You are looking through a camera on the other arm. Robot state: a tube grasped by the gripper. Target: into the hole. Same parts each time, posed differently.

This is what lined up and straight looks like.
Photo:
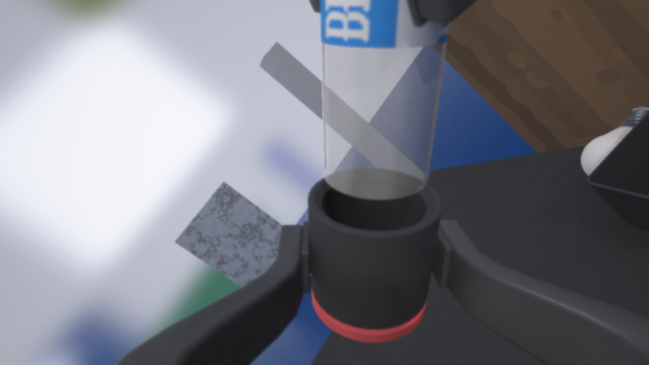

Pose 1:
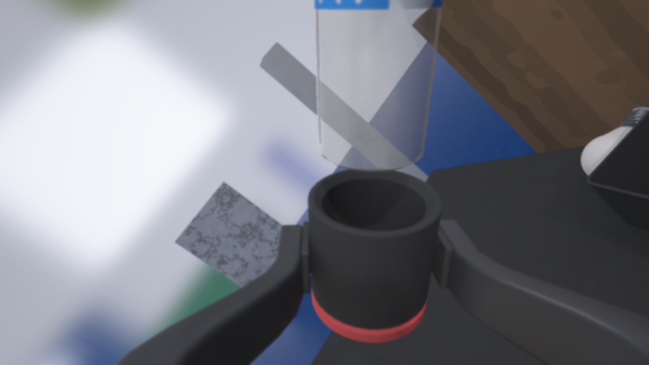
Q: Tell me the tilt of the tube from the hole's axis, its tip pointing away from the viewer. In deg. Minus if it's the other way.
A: 0
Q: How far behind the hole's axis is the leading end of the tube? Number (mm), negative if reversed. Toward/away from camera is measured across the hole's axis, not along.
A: 1.9
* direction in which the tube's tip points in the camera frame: [0.02, 0.88, 0.47]

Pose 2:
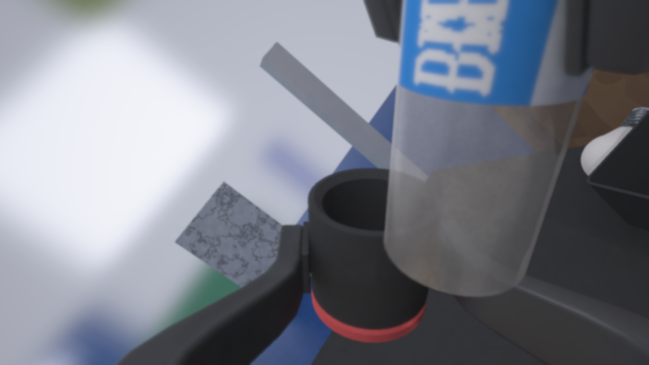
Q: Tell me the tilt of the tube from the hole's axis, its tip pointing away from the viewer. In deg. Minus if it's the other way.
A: 0
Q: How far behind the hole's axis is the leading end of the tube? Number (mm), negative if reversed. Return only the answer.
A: -20.9
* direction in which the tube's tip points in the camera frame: [0.02, 0.88, 0.47]

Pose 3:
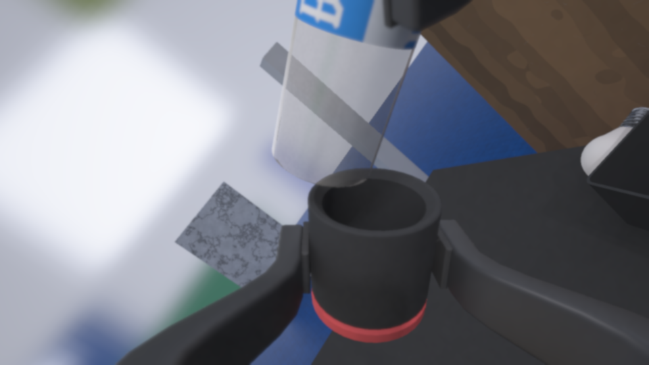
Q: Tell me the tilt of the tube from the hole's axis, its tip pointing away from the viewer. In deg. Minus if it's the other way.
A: 4
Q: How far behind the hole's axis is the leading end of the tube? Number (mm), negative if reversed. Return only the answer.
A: 2.3
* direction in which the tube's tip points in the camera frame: [-0.23, 0.82, 0.53]

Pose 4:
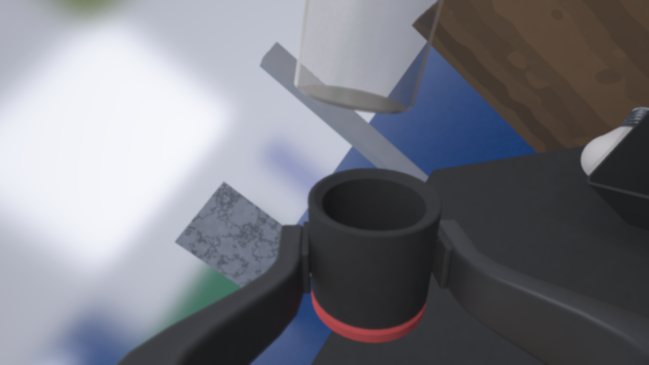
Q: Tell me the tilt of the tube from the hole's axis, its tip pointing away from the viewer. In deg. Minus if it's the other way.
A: -4
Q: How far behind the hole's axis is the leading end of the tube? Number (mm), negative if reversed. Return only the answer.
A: -4.3
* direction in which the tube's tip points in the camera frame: [-0.17, 0.89, 0.42]

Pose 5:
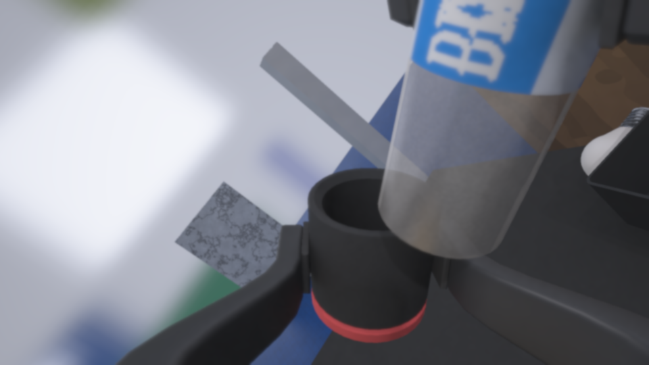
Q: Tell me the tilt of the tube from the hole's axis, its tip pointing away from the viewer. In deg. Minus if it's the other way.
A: 6
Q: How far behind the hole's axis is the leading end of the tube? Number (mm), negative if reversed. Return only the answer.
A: -13.0
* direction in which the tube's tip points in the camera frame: [-0.07, 0.81, 0.58]

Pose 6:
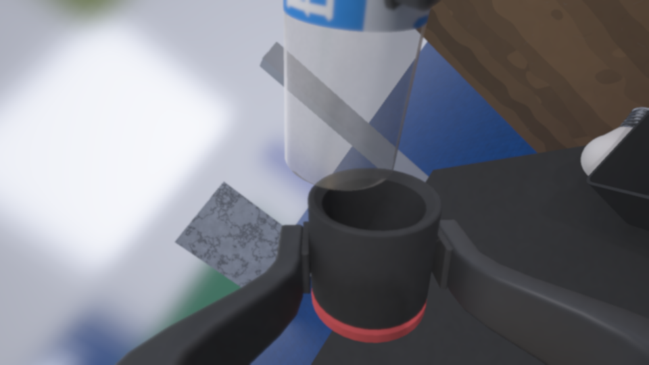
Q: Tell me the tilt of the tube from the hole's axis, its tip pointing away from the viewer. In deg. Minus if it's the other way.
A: 9
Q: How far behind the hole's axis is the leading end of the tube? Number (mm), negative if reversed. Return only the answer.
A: -3.7
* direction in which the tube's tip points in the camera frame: [-0.06, 0.79, 0.61]

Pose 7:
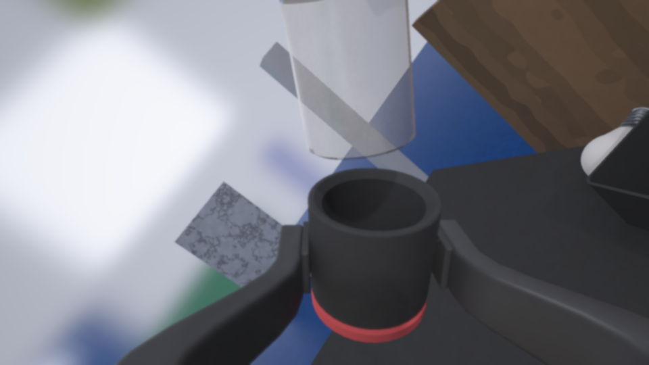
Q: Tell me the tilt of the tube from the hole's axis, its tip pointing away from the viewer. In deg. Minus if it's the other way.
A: -4
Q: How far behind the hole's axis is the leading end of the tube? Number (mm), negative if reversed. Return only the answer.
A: -0.7
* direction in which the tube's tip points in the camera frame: [0.16, 0.91, 0.39]
